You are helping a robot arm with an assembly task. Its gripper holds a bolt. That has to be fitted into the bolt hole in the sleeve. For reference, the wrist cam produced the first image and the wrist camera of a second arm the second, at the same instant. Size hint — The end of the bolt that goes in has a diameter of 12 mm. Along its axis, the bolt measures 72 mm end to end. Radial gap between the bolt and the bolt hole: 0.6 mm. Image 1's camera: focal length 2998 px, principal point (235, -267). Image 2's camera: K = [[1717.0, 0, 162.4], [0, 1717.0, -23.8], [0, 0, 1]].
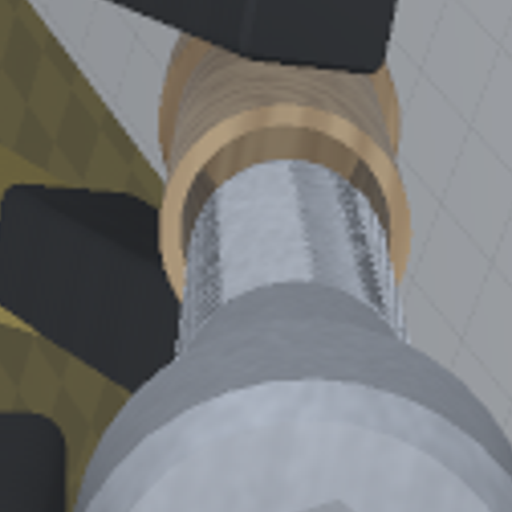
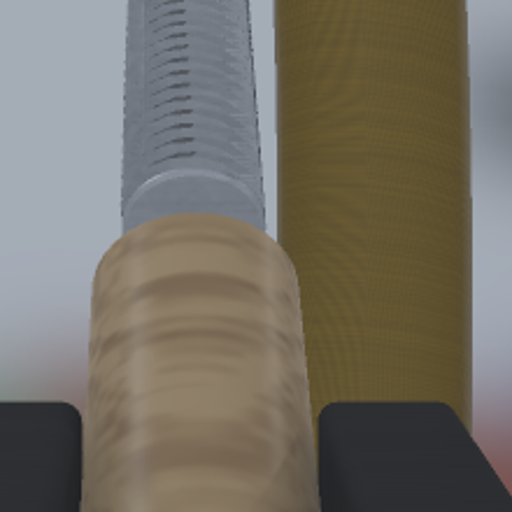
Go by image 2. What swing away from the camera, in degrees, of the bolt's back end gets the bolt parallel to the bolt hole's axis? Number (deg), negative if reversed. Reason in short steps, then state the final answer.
Tip at (193, 229)
30 mm back along its center line: (188, 24)
If it were straight, that would be at (188, 24)
The difference has a component of 0.0 px towards the camera
At about 8.84 px/mm, that's 0.0 / 8.84 = 0.0 mm
Its back end leans asin(0.0 / 30) = 0° that way
Answer: 0
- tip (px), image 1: (286, 254)
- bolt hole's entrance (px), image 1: (285, 231)
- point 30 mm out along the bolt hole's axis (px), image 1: (291, 338)
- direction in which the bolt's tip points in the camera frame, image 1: [0.01, -0.02, 1.00]
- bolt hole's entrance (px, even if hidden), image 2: (195, 293)
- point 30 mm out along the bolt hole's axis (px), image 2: (189, 69)
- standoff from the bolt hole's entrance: 7.5 mm
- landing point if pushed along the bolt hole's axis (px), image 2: (195, 293)
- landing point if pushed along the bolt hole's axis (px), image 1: (285, 231)
